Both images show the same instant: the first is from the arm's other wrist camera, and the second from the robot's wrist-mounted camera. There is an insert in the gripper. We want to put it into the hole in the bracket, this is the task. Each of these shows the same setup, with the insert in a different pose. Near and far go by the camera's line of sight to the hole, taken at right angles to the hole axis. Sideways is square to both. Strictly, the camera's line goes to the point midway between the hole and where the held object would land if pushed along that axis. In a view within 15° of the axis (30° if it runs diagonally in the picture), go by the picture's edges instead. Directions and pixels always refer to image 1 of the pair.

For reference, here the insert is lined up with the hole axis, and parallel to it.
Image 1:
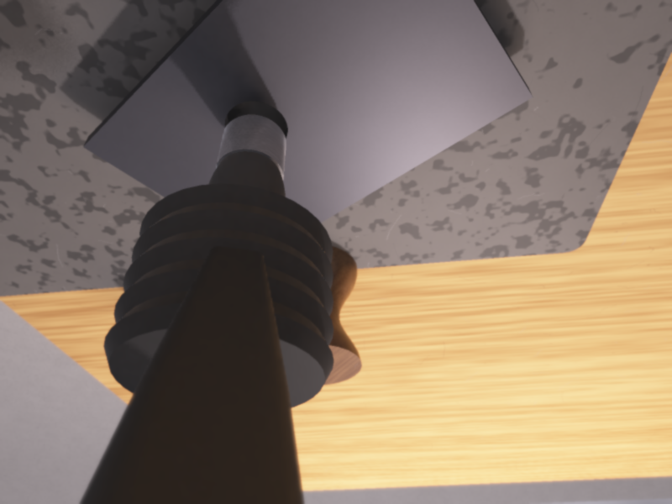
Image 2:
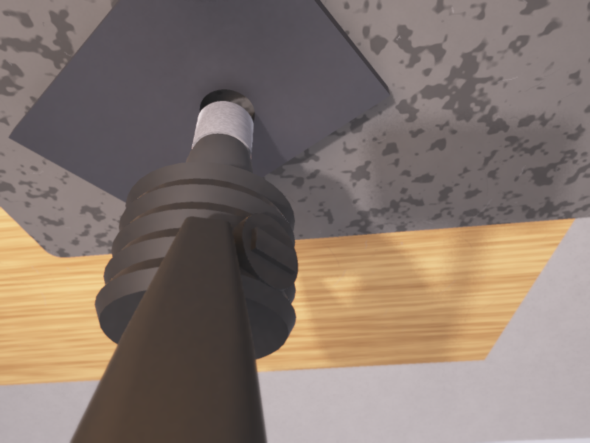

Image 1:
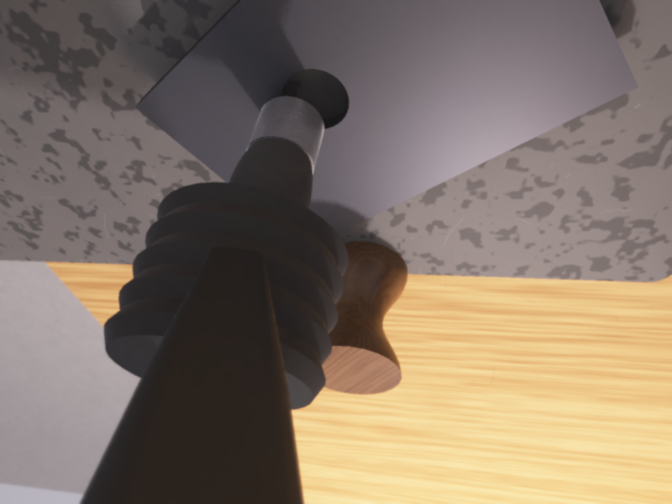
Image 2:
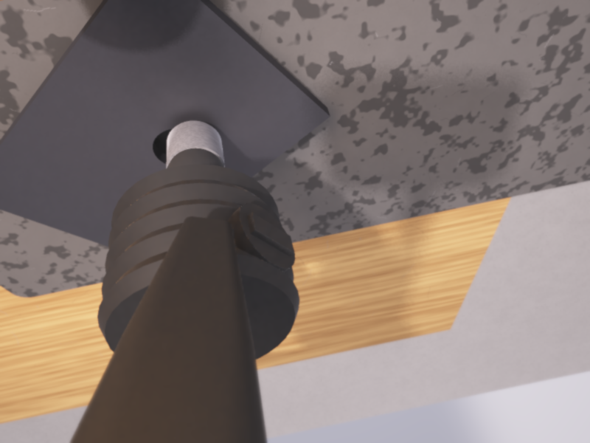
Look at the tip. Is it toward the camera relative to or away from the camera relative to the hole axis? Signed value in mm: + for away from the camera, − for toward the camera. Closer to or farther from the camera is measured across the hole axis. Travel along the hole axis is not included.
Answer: 7
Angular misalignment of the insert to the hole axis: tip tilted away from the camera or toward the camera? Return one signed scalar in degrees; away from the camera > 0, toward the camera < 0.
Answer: -8
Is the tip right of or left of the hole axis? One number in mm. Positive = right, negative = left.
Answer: -5
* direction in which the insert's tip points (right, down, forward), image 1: [0.17, -0.83, 0.53]

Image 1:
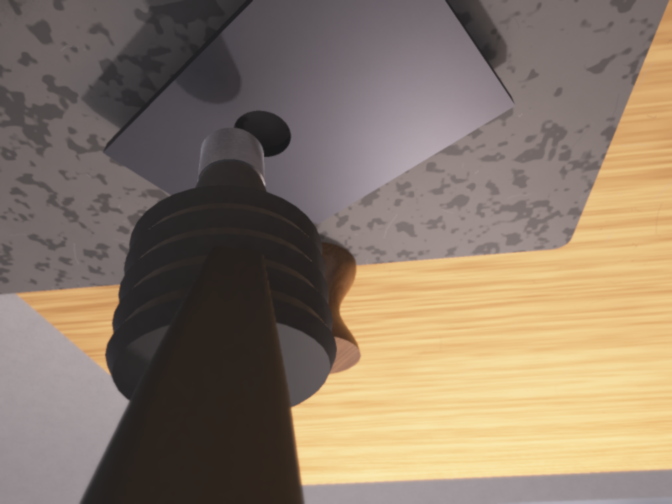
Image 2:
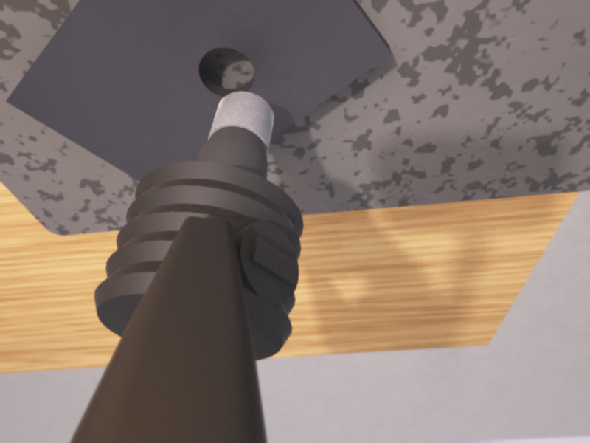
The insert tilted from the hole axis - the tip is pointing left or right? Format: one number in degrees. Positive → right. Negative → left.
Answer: -5
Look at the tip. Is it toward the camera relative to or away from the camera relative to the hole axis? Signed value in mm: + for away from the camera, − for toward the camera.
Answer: -3
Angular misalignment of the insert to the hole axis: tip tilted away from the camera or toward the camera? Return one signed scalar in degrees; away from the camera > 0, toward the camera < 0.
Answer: 5
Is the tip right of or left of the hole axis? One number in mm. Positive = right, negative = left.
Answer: -9
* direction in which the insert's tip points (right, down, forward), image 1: [-0.13, -0.74, 0.67]

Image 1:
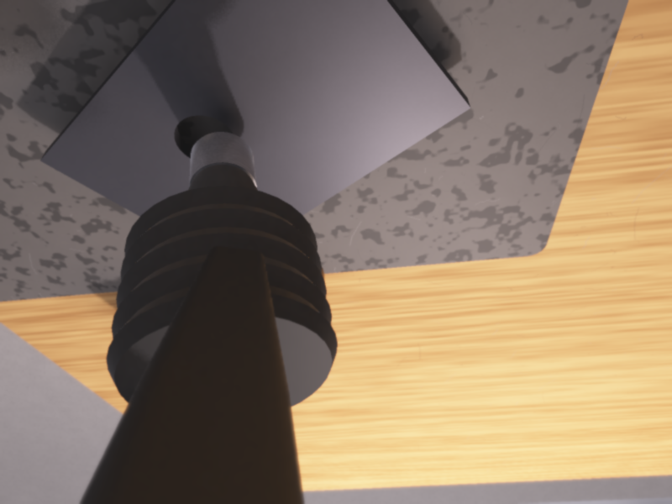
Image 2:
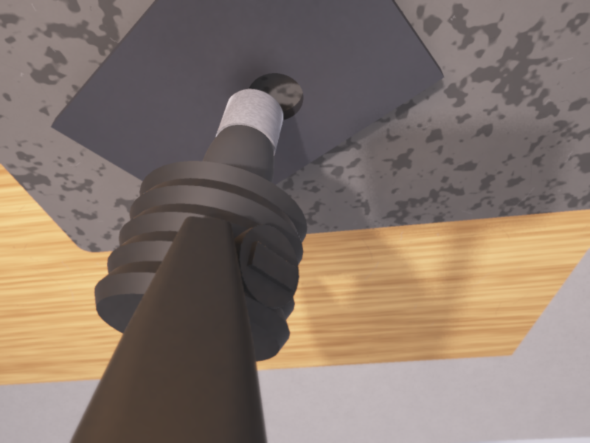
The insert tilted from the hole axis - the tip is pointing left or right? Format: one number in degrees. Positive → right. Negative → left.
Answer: -7
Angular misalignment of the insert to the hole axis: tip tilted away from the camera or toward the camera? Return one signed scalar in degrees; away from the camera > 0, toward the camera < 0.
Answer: 8
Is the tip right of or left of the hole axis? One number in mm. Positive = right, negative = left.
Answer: 7
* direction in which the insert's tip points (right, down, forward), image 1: [-0.17, -0.72, 0.67]

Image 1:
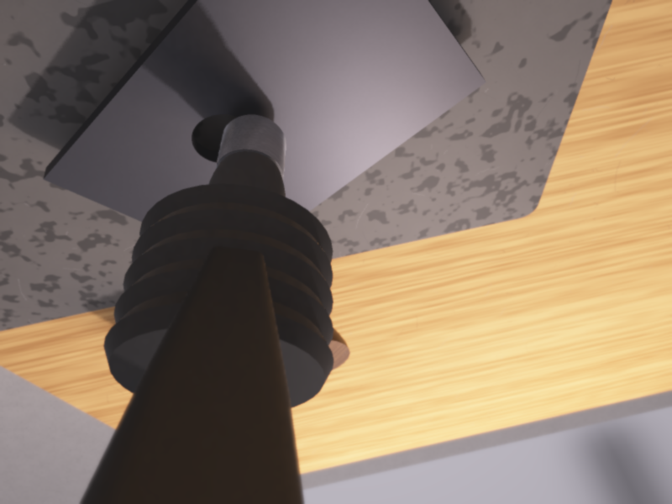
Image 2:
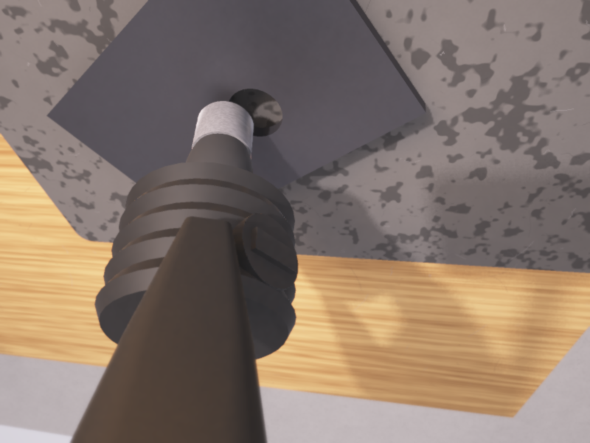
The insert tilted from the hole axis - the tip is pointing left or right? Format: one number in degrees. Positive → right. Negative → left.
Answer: 10
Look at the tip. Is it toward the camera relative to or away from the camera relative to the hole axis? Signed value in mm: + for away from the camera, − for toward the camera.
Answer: -3
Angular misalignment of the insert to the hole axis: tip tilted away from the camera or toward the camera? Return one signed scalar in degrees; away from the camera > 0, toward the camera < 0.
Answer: 2
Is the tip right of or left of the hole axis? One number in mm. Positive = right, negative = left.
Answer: 10
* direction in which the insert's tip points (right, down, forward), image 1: [-0.01, -0.78, 0.62]
